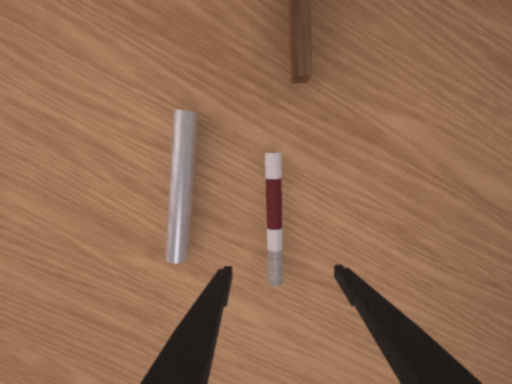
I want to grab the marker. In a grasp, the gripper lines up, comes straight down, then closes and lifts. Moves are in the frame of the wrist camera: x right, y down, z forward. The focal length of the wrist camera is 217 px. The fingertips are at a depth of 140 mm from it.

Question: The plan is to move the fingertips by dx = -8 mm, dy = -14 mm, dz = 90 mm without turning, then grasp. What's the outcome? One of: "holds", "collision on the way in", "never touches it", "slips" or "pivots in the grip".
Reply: holds

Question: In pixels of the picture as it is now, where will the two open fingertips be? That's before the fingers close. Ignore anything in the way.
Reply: (233, 227) and (295, 226)

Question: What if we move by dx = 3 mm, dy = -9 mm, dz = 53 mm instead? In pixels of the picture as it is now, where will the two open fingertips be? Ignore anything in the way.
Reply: (242, 240) and (315, 239)

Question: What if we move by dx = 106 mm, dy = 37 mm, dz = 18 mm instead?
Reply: (380, 313) and (470, 313)

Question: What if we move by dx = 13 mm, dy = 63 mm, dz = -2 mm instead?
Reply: (253, 371) and (355, 370)

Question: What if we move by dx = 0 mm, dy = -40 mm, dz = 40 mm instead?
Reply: (237, 205) and (316, 204)
